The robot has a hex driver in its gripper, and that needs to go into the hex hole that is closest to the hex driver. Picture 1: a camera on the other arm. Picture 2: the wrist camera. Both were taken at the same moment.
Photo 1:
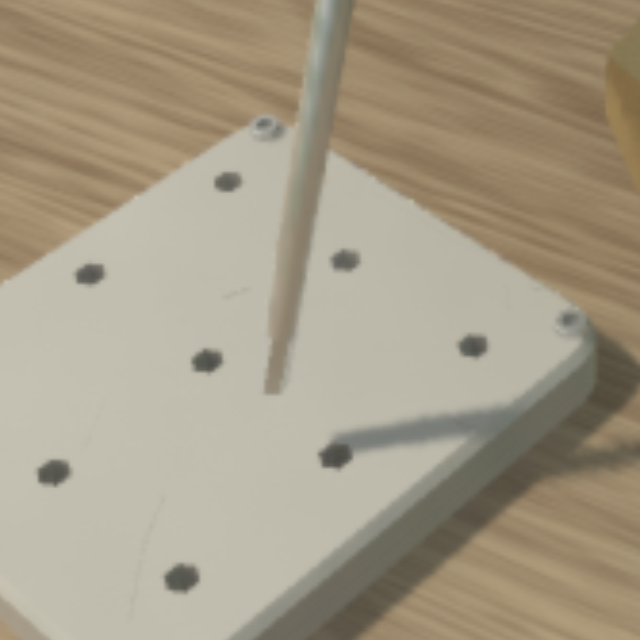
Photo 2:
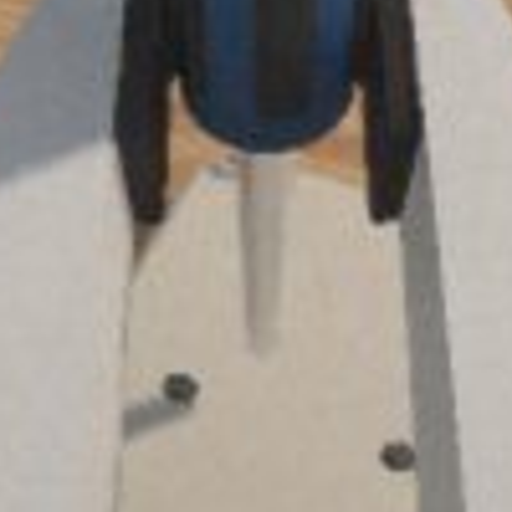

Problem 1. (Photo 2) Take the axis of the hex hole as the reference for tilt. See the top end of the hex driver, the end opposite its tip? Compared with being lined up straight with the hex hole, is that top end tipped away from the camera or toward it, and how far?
Toward the camera, 18 degrees.
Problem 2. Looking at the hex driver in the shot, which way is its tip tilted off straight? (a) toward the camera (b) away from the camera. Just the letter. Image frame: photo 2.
b
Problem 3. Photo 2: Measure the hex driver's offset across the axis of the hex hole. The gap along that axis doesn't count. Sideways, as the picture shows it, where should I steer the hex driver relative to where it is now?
Further left
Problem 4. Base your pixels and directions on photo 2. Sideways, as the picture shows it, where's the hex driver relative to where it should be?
Too far right
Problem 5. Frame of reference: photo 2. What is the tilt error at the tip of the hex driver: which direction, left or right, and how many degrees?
Right, 5°
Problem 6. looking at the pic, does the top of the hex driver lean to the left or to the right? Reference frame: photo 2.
left
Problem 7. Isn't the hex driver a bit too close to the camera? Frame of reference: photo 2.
No
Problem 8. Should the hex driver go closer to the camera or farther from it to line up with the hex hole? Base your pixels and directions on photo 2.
Closer
